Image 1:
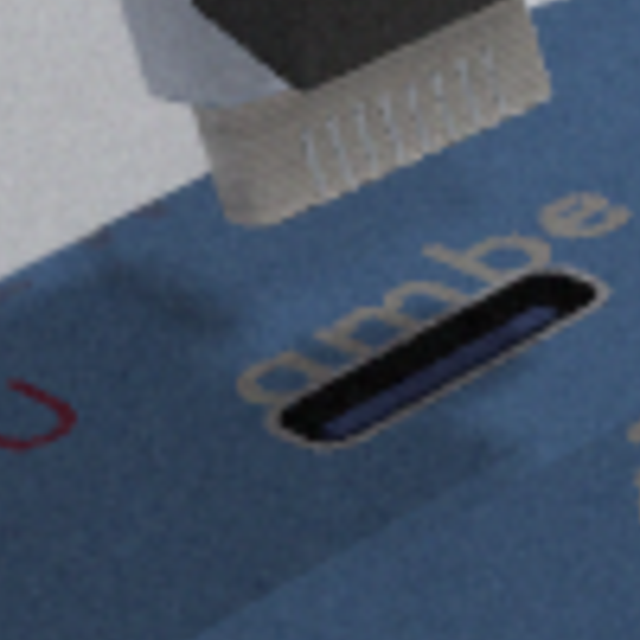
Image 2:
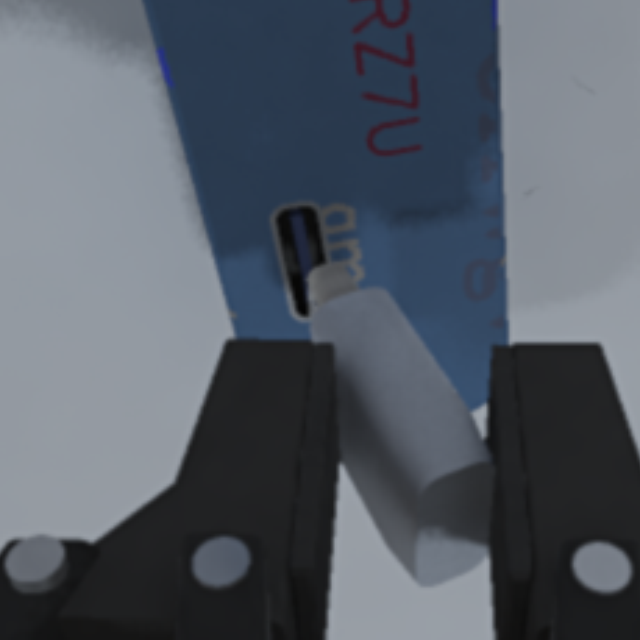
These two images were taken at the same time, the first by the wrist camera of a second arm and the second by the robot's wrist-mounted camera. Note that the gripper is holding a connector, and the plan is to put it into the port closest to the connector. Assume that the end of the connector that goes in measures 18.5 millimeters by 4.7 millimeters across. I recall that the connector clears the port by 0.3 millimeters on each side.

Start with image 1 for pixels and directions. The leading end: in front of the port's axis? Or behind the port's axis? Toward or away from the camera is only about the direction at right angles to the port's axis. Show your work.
Image 1: leading end at [392, 158], port at [439, 355]
Image 2: leading end at [328, 320], port at [305, 264]
Let g be the gap along the axis, d the offset away from image 1's camera, and s the offset to the right in image 1
s ≈ -0.8 mm
In image 1 it looks 10.2 mm out along the axis: 0.87 g + 0.49 d = 10.2
In image 2 it looks 1.5 mm across the axis (right is positive): 0.81 d - 0.59 s = 1.5
Solving: g = 11.0 mm, d = 1.3 mm
Answer: Behind
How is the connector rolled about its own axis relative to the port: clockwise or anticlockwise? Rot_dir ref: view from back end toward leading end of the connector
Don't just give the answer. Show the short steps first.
Across its leading end, its midline runs from [240, 227] to [539, 91]
Matched to the port, that would run from [249, 228] to [529, 90]
So it's rolled about 5° clockwise
Answer: Clockwise
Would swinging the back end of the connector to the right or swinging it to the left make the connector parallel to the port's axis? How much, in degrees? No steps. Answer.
7° right
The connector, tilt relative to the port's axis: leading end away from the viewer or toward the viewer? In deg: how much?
13° toward
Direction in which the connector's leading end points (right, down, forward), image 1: [0.24, 0.93, 0.27]
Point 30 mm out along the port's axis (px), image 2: [339, 442]
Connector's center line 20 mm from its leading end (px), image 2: [399, 436]
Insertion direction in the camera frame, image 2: [-0.18, -0.63, 0.75]
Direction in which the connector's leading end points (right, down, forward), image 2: [-0.42, -0.58, 0.69]
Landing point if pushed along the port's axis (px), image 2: [317, 262]
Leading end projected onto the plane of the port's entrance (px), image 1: [422, 346]
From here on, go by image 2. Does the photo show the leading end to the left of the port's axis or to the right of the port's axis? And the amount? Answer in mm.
1.4 mm right
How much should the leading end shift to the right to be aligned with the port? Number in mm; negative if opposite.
-1.4
